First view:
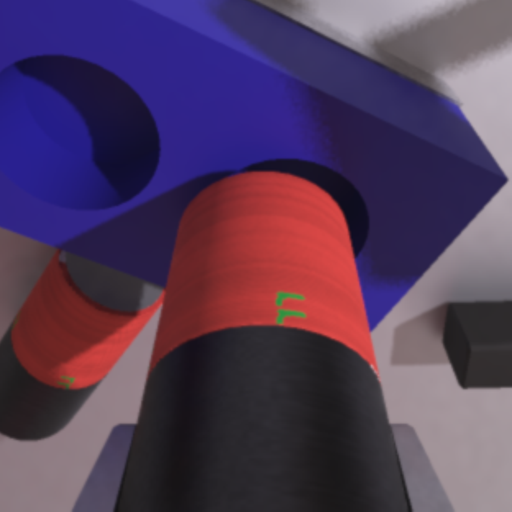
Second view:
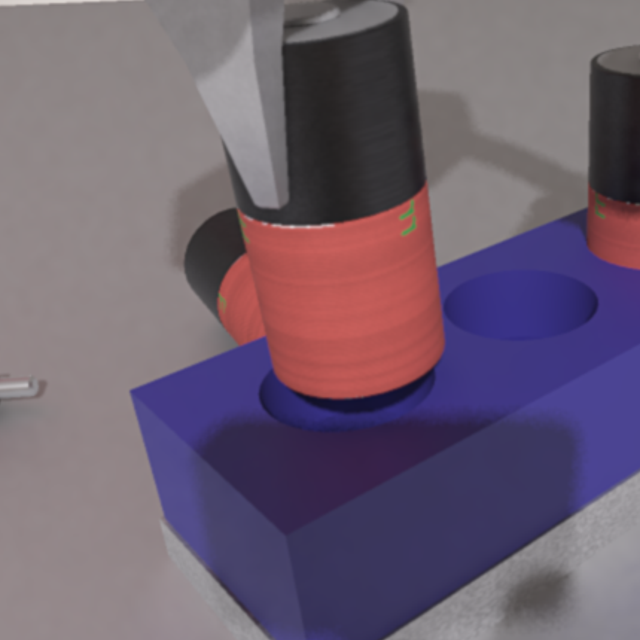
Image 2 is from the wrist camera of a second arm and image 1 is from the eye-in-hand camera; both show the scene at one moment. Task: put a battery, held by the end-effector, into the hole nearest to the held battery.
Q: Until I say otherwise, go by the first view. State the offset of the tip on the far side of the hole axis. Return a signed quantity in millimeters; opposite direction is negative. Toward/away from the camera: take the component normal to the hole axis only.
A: -1
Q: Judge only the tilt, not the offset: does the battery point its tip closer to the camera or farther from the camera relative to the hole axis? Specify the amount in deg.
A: Closer, 1 degree
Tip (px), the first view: x=263, y=239
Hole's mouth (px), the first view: x=286, y=227
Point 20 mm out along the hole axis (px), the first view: x=286, y=305
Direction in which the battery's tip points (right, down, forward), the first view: [0.00, -0.50, 0.87]
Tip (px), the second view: x=359, y=351
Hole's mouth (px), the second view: x=347, y=381
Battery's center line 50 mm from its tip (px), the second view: x=315, y=89
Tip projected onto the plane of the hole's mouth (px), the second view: x=361, y=370
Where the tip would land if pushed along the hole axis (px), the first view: x=263, y=225
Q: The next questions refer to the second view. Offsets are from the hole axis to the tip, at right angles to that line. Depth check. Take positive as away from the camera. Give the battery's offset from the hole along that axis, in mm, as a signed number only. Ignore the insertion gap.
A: +4
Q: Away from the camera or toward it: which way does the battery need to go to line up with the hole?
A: toward
